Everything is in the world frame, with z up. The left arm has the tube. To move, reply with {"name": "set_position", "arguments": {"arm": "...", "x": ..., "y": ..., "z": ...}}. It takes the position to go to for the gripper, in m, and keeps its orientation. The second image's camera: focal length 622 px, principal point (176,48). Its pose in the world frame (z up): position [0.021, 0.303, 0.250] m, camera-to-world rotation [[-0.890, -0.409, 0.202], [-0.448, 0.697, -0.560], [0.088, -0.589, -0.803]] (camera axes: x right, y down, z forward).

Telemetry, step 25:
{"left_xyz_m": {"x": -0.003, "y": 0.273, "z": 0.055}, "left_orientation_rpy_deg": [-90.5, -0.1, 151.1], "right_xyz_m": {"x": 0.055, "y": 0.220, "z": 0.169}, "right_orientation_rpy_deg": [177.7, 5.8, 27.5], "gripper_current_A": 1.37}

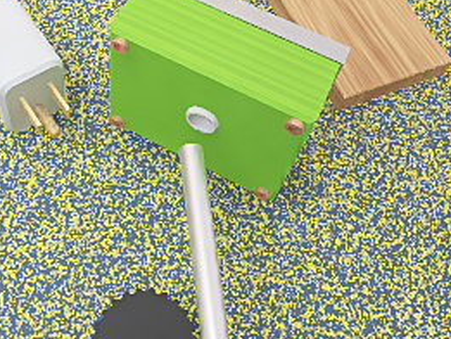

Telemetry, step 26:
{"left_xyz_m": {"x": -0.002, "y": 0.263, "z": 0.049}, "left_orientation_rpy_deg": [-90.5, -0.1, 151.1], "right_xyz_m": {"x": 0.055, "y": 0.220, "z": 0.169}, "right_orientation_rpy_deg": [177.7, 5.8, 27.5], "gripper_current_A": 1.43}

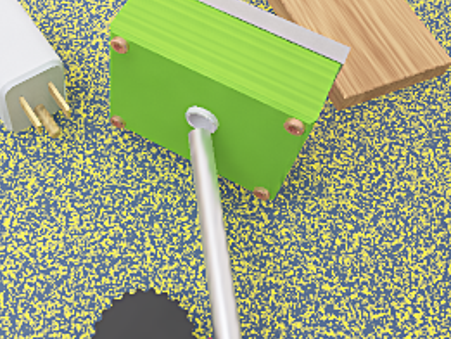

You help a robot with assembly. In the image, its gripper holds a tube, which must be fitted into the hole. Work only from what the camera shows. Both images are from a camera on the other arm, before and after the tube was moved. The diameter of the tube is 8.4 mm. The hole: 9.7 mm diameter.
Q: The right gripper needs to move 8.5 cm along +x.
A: {"name": "set_position", "arguments": {"arm": "right", "x": 0.140, "y": 0.220, "z": 0.169}}
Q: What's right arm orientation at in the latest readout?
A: [177.7, 5.8, 27.5]
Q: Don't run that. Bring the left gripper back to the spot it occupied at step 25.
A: {"name": "set_position", "arguments": {"arm": "left", "x": -0.003, "y": 0.273, "z": 0.055}}
